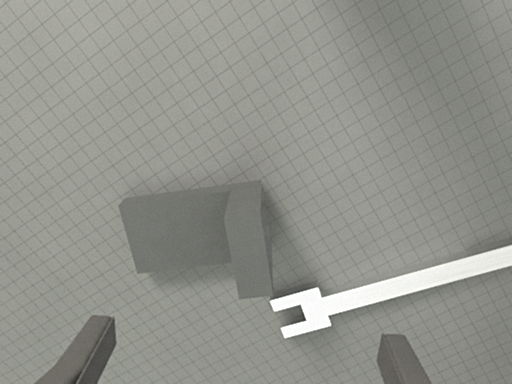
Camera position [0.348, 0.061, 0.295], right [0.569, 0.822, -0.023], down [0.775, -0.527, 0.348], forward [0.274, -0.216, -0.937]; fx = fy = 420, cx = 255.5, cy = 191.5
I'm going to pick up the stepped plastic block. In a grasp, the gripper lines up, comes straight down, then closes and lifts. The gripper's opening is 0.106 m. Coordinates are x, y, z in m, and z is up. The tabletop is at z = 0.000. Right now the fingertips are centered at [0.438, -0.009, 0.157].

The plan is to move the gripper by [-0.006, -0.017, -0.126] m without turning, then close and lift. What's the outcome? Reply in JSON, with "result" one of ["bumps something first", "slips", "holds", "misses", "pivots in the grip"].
{"result": "holds"}

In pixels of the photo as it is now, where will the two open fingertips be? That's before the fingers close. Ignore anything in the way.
[153, 215] and [307, 224]
